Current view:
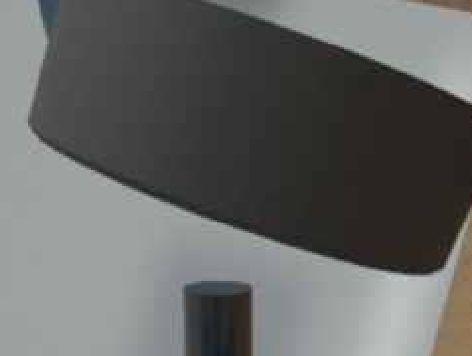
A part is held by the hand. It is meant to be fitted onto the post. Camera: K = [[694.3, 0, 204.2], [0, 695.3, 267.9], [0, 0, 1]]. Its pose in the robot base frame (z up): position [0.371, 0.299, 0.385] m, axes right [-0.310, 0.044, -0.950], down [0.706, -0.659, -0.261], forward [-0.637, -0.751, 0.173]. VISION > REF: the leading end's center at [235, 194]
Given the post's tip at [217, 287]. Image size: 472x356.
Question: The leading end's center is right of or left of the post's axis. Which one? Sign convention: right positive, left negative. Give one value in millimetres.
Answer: 2

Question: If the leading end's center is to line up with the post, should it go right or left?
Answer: Left

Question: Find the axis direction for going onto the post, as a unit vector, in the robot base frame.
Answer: [0.58, -0.78, -0.24]

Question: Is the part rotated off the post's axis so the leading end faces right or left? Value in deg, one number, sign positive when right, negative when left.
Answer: -20

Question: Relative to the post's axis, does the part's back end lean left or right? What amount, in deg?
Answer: 20° right

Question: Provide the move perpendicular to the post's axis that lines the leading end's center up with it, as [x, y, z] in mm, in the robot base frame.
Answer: [0.4, -0.3, 1.9]

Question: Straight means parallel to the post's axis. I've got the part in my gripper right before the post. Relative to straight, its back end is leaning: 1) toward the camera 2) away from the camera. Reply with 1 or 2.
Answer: 1

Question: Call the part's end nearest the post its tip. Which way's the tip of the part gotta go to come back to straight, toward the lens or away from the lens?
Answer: Toward

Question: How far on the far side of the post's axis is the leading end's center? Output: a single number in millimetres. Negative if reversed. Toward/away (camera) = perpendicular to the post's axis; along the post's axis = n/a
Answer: 0

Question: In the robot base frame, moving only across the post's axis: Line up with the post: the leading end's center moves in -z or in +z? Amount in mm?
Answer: 2 mm +z

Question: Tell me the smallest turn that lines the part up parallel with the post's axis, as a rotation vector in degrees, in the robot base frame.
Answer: [16, 12, -1]

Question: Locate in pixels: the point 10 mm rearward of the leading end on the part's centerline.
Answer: [268, 100]

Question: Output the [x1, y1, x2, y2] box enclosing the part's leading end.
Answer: [26, 123, 440, 279]

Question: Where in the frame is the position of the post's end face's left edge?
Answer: [182, 287]

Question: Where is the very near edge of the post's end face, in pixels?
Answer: [217, 294]

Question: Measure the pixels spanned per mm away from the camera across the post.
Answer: 1.9

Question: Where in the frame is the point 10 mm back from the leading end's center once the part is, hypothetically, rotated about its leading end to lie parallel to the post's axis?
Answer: [234, 94]

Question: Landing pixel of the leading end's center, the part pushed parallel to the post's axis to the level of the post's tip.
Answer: [235, 287]
